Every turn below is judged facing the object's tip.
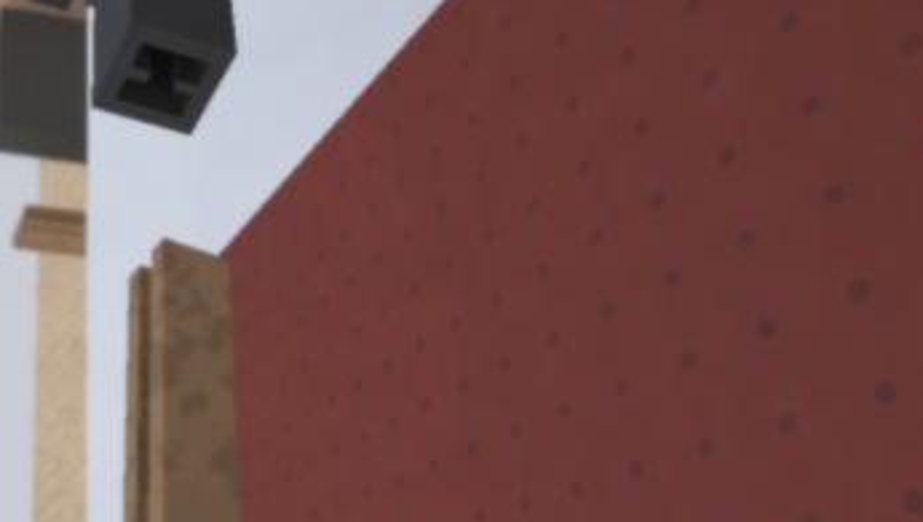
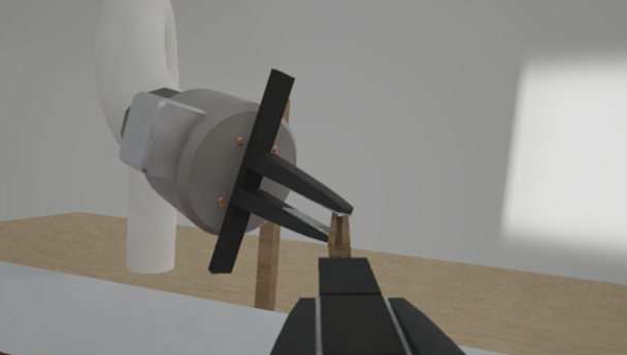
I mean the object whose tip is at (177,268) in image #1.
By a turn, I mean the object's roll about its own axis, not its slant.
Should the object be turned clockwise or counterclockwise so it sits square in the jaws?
clockwise
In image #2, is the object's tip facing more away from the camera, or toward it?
toward
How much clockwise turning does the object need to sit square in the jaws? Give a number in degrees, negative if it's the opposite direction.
+26
